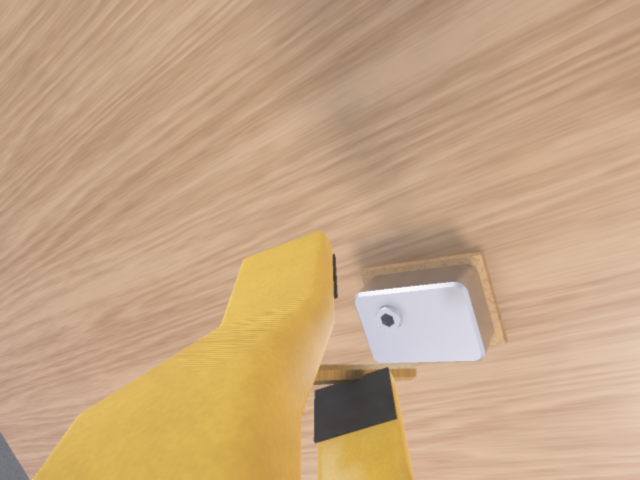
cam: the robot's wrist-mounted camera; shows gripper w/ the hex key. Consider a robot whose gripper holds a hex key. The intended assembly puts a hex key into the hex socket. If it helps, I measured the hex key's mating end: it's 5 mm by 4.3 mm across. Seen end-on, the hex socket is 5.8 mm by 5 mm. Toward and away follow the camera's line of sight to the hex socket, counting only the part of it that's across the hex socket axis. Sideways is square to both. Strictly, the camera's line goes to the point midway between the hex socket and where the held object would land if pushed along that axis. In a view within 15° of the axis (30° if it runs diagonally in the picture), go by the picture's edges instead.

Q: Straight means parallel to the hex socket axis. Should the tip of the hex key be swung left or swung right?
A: It should be swung left.

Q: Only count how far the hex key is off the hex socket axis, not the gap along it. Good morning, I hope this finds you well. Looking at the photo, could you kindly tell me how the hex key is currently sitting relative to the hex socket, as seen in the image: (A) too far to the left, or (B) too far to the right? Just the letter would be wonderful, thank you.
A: B

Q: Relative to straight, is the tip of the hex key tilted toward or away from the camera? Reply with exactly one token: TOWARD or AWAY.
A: AWAY

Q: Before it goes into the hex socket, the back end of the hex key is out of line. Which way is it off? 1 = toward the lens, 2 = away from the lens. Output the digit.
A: 1

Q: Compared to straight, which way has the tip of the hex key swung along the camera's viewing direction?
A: Away from the camera
